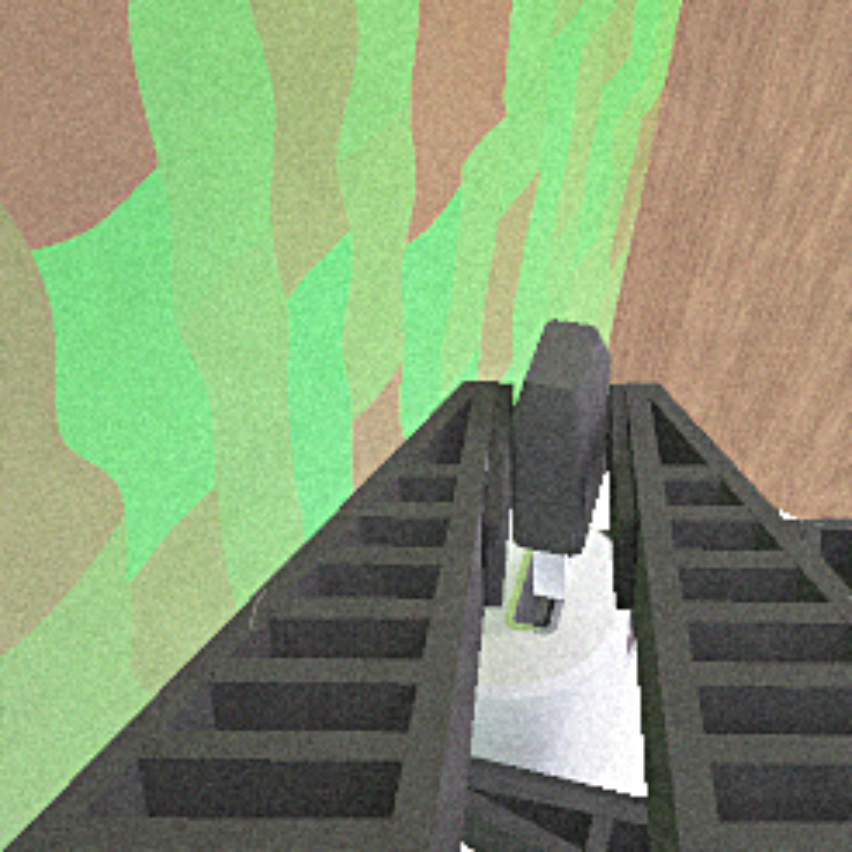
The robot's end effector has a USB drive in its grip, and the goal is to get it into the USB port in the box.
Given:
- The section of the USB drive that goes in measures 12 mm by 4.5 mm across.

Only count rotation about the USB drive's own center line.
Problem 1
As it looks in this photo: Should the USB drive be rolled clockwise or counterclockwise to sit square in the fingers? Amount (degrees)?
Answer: counterclockwise, 13.0°

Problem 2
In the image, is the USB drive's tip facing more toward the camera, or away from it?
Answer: away
